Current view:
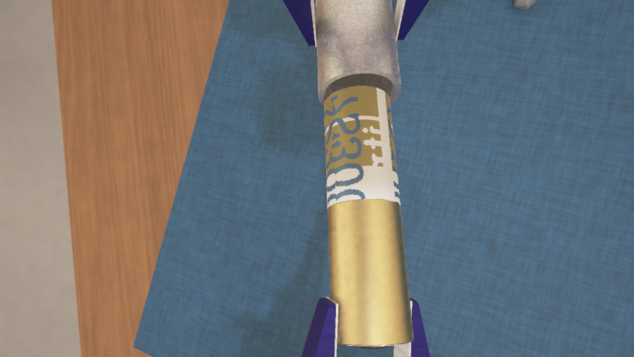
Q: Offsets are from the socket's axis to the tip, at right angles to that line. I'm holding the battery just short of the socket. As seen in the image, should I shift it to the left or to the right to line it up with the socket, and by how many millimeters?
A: To the right, 1.1 mm
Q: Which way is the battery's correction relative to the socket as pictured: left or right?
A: Right
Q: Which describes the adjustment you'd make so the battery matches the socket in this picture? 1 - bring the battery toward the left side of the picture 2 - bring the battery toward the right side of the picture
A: 2
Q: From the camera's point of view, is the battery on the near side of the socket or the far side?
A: The far side.
